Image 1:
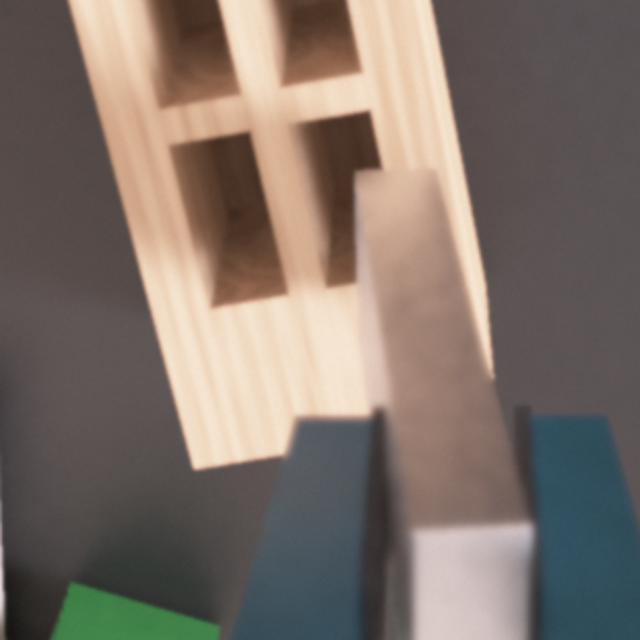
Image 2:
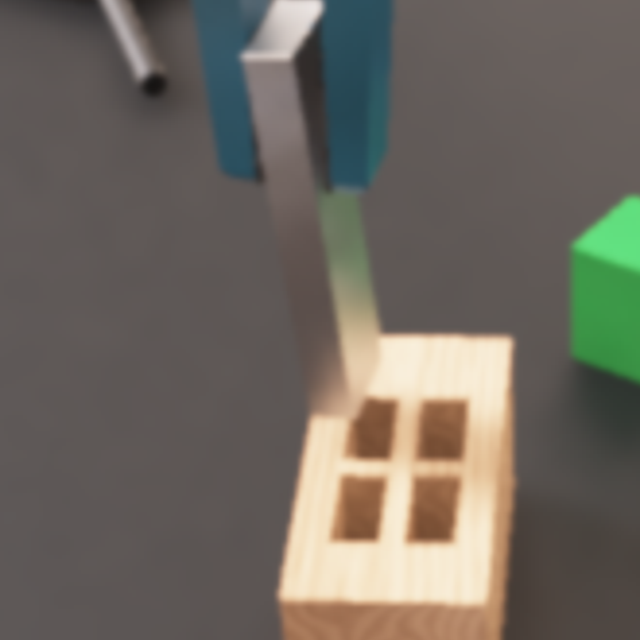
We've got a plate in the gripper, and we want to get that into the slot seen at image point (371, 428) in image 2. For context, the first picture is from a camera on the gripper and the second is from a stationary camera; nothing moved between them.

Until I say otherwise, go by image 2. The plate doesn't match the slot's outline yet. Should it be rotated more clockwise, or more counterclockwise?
It should be rotated more counterclockwise.
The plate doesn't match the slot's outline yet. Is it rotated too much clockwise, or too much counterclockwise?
It's rotated too much clockwise.
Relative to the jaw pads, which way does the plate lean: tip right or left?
right
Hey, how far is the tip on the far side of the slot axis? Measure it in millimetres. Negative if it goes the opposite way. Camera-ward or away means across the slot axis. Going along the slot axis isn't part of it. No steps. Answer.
4.3
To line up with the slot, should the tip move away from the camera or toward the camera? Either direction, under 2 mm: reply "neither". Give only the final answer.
toward
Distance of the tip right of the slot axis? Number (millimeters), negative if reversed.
-3.1
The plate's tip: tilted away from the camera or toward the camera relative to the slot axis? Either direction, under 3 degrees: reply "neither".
neither
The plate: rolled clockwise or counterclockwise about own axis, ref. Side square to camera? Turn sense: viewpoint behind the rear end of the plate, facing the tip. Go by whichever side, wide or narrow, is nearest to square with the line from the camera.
clockwise
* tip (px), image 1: (396, 253)
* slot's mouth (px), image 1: (348, 200)
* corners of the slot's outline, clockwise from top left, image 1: (287, 123), (371, 108), (406, 275), (325, 289)
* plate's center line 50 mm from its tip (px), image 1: (457, 571)
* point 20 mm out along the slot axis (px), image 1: (340, 300)
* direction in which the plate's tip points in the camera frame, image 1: [-0.10, -0.36, 0.93]
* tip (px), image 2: (347, 388)
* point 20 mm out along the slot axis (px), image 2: (363, 313)
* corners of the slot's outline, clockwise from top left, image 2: (351, 396), (400, 396), (391, 461), (341, 460)
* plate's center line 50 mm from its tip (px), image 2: (293, 82)
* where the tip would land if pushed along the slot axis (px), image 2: (349, 412)
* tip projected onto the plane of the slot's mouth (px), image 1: (396, 233)
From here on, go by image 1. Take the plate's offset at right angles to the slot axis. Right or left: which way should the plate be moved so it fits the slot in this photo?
left
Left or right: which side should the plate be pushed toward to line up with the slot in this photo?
left
